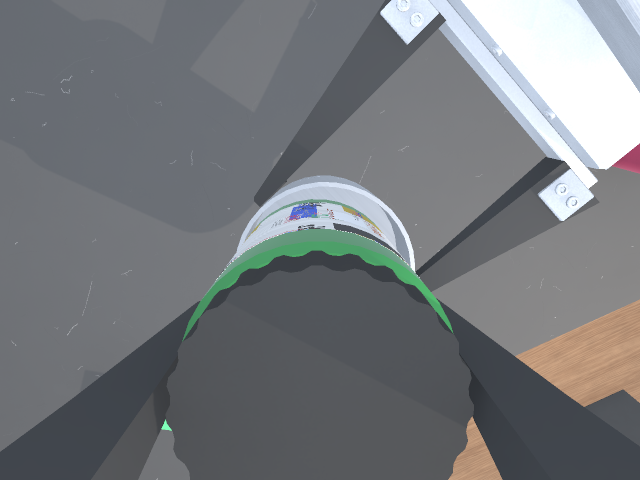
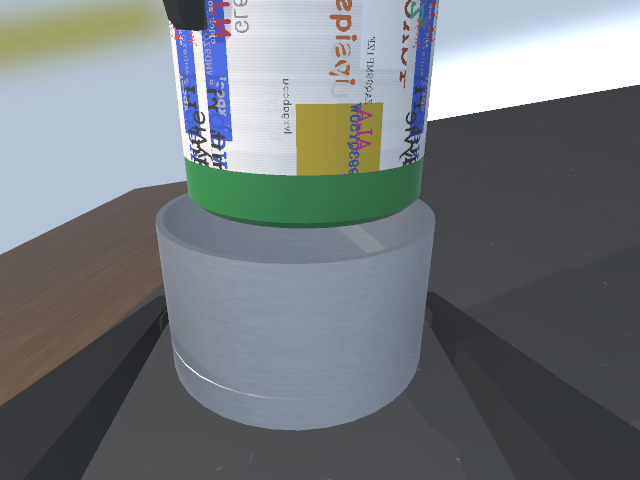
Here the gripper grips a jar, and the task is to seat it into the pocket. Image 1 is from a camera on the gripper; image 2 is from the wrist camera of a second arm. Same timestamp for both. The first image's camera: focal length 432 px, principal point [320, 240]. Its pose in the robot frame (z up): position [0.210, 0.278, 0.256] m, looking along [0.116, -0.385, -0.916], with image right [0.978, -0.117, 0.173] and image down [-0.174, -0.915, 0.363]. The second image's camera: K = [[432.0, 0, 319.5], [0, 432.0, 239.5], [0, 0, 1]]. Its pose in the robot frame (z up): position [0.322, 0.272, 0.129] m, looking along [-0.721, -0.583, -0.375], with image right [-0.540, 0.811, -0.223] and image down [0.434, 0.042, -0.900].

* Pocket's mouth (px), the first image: [325, 272]
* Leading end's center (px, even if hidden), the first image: [316, 276]
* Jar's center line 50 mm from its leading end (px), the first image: [318, 322]
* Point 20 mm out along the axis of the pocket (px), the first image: [326, 287]
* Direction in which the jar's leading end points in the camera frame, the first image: [-0.01, -0.21, 0.98]
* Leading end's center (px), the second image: [305, 191]
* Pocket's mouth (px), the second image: [297, 207]
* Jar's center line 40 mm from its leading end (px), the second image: [304, 40]
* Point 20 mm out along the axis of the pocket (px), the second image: [297, 137]
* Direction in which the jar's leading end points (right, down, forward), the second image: [-0.01, 0.93, 0.38]
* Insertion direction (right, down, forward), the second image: [-0.01, 0.93, 0.37]
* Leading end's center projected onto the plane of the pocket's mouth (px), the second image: [305, 204]
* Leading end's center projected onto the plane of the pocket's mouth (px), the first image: [316, 273]
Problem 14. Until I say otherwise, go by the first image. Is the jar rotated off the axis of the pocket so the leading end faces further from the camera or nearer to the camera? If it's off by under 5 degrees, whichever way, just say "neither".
neither
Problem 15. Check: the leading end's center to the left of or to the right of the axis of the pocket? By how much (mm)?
Left, 3.6 mm
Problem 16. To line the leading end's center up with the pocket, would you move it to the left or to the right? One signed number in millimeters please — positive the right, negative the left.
3.6
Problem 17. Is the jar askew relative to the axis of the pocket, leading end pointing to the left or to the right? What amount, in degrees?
0 degrees
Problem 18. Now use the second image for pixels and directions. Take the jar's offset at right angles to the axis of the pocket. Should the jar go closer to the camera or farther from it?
Closer
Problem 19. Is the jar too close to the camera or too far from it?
Too far
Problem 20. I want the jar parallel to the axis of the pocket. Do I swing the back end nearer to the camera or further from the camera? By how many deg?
0 degrees
